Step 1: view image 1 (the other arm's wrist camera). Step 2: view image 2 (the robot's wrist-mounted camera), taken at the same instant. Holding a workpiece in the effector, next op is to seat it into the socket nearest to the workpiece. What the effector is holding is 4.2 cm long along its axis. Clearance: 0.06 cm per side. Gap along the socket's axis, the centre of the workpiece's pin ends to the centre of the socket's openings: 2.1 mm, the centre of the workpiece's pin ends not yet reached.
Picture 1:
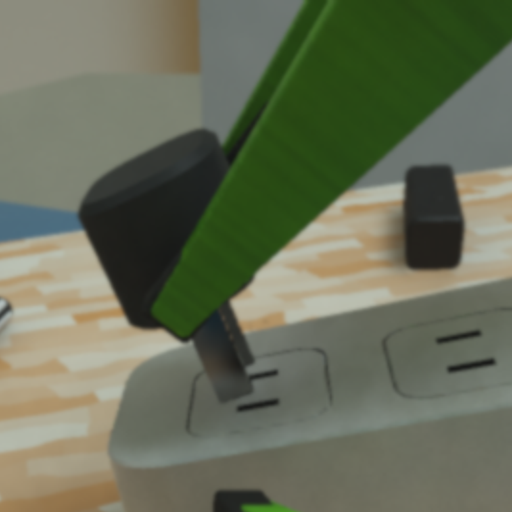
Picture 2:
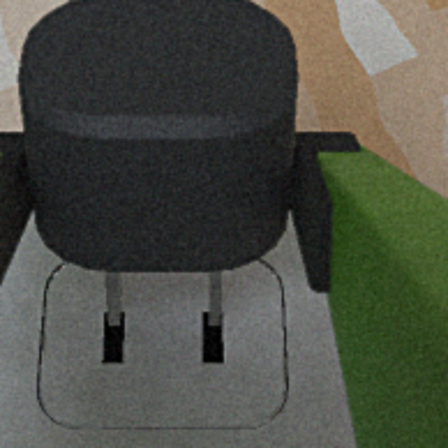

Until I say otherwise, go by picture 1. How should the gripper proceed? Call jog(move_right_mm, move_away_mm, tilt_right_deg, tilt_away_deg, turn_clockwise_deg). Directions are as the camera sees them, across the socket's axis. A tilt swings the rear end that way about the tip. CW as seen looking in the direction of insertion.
jog(3.1, -0.6, 10, -1, 0)
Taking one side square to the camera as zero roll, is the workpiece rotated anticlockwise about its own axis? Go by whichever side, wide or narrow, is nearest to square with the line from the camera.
no
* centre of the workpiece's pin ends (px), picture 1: (238, 382)
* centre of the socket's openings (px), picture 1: (257, 390)
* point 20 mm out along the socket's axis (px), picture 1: (236, 285)
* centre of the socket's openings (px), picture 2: (163, 337)
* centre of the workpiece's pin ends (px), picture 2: (165, 308)
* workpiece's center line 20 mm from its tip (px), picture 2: (162, 197)
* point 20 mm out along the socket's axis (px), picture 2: (159, 254)
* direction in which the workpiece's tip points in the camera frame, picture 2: [0.00, 0.72, 0.69]
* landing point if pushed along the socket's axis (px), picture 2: (165, 316)
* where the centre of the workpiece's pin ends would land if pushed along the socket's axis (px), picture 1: (240, 392)
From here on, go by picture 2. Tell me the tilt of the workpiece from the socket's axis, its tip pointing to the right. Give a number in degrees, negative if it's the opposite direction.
-1
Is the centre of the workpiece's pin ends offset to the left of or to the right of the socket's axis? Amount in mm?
0 mm
